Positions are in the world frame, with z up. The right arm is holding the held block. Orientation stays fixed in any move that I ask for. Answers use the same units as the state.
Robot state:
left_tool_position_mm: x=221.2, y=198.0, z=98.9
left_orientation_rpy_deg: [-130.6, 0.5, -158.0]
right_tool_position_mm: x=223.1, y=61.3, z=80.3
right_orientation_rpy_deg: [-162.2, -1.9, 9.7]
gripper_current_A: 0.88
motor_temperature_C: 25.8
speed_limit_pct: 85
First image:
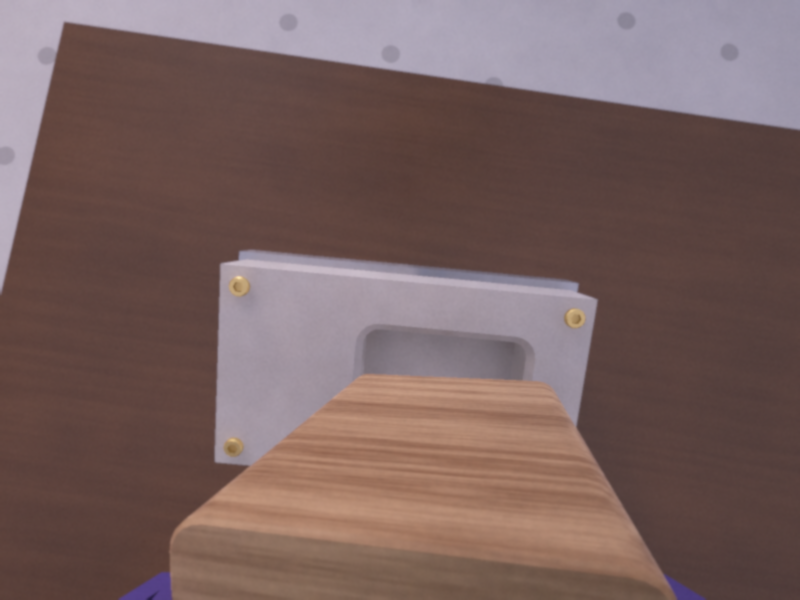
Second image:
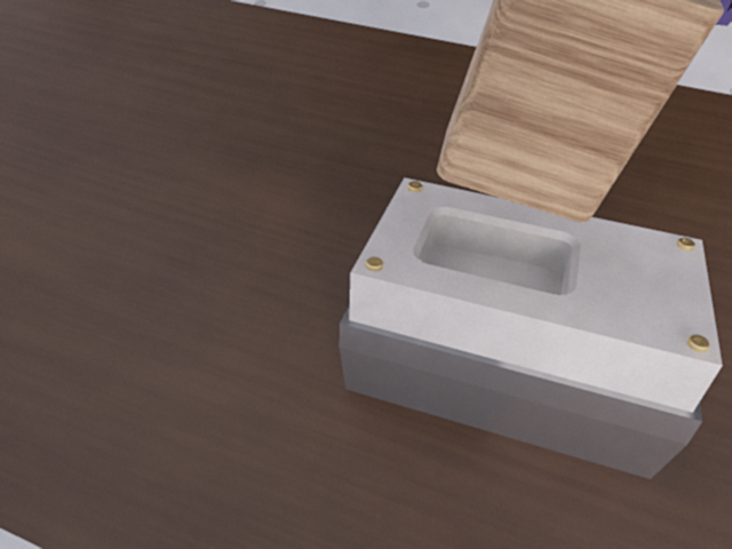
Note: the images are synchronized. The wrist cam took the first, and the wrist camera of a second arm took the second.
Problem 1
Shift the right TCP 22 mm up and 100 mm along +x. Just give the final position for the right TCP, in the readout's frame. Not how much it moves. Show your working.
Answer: Now at x=223.1, y=61.3, z=80.3
Move by x=100.0, y=0.0, z=22.0
x: 223.1 + 100.0 = 323.1
y: 61.3 + 0.0 = 61.3
z: 80.3 + 22.0 = 102.3
Answer: x=323.1, y=61.3, z=102.3
